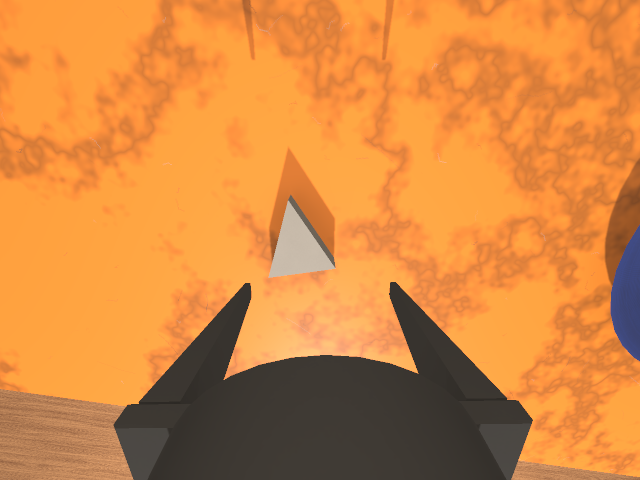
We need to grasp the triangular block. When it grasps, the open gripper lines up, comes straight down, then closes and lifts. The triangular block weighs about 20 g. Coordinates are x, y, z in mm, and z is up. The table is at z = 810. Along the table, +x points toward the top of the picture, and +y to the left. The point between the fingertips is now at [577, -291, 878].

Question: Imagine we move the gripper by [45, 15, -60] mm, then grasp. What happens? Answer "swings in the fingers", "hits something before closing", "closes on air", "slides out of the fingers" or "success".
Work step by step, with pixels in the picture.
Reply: Open fingertips: [243, 181] and [350, 181]
Their height above the table: 7 mm
Way in: clear.
Between the pads: nothing. They close 6 mm to the side of it.
Answer: closes on air

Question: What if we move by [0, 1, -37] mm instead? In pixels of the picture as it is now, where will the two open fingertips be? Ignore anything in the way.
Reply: [262, 258] and [373, 258]

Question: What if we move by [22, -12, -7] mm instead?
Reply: [274, 242] and [413, 242]

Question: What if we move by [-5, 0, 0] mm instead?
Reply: [251, 298] and [389, 297]

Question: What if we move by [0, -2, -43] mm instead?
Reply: [269, 255] and [377, 254]

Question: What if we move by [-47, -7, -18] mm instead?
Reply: [274, 340] and [386, 339]

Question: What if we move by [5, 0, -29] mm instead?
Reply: [261, 257] and [378, 256]

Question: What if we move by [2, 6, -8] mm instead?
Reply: [243, 278] and [375, 277]

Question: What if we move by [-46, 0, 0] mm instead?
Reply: [258, 361] and [382, 360]
